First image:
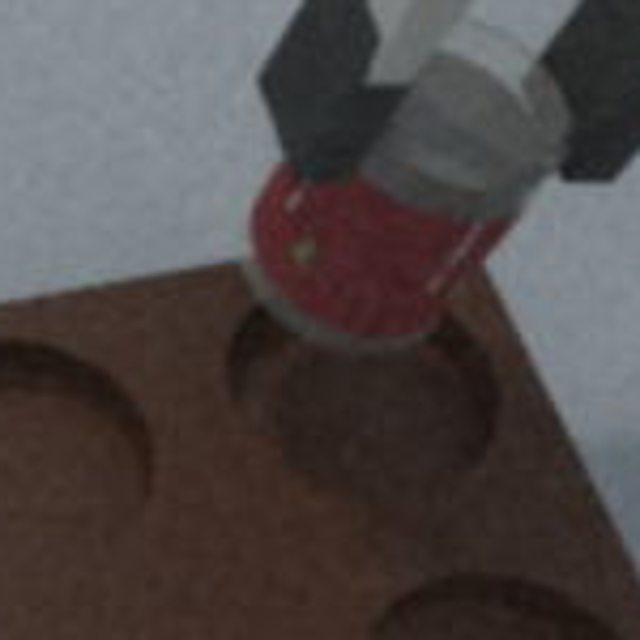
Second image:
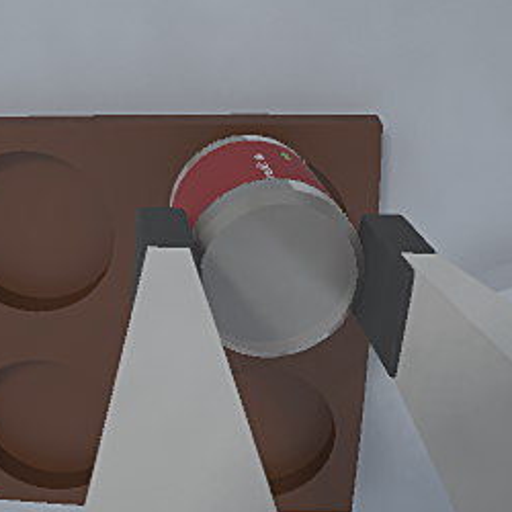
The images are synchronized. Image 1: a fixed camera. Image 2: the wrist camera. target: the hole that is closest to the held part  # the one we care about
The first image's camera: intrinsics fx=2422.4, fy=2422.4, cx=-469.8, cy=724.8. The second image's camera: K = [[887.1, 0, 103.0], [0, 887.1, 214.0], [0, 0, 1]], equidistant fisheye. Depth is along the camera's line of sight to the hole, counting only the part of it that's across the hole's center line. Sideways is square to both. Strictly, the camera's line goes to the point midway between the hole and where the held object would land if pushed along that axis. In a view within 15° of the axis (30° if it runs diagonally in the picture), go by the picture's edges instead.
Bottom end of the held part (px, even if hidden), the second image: (243, 205)
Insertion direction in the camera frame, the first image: [0.00, 0.46, 0.89]
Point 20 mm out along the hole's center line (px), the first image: (402, 309)
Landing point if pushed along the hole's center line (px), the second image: (244, 187)
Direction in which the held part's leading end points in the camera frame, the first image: [-0.17, 0.47, 0.86]
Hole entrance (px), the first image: (362, 385)
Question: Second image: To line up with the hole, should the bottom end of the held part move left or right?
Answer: Right
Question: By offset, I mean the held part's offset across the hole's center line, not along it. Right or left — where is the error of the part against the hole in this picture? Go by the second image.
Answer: Left
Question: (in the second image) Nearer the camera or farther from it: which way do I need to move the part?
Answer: Farther from it.
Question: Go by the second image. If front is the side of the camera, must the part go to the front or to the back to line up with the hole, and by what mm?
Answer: To the back, 12.6 mm.
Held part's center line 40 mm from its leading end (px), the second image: (276, 276)
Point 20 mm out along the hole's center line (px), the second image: (261, 268)
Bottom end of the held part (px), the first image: (334, 275)
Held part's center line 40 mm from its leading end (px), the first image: (460, 99)
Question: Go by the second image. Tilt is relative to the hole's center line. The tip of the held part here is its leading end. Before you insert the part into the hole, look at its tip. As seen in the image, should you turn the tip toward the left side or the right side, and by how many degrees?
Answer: The right side, 9.5 degrees
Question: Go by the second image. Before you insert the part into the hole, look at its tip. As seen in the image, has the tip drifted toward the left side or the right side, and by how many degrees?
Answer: The left side, 9.5 degrees
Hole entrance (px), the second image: (260, 236)
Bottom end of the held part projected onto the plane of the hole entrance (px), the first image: (309, 327)
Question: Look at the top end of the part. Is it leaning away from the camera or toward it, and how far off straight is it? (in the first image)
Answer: Away from the camera, 6.1 degrees
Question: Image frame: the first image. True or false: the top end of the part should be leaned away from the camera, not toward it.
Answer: False
